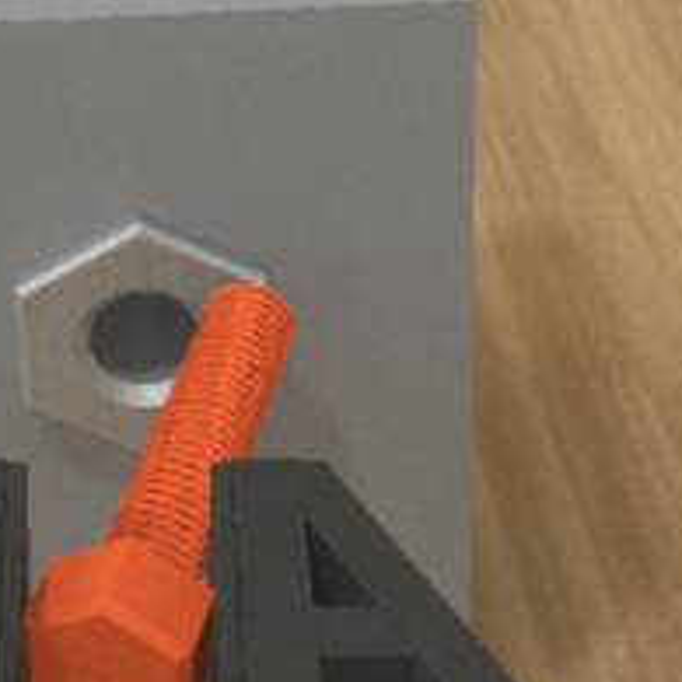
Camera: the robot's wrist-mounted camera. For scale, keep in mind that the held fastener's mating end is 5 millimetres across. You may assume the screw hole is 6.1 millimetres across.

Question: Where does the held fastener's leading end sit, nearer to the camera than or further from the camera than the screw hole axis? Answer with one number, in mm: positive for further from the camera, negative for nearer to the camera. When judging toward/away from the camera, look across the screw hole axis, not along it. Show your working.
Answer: Tip at (251, 318), screw hole at (144, 348)
Gap along the axis ≈ 0.8 mm
Pushed straight in, it lands at (250, 310)
Its miss has a component of 33.5 px nearer to the camera
Scale that way ≈ 15.37 px/mm
Offset = 33.5 / 15.37 = 2.2 mm
Answer: -2.2
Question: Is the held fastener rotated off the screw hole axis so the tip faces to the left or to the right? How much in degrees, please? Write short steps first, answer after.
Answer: Tip at (251, 318)
20 mm back along its center line: (151, 564)
If it were straight, that would be at (270, 566)
The difference has a component of 118.9 px to the left
At about 21.46 px/mm, that's 118.9 / 21.46 = 5.5 mm
Its rear end leans asin(5.5 / 20) = 16° that way, so its tip points to the right
Answer: 16° right
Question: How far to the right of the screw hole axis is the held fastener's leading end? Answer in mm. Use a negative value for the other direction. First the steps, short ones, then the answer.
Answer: Tip at (251, 318), screw hole at (144, 348)
Gap along the axis ≈ 0.8 mm
Pushed straight in, it lands at (250, 310)
Its miss has a component of 107.6 px to the right
Scale that way ≈ 18.68 px/mm
Offset = 107.6 / 18.68 = 5.8 mm
Answer: +5.8
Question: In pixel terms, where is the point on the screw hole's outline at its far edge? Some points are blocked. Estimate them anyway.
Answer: (147, 394)
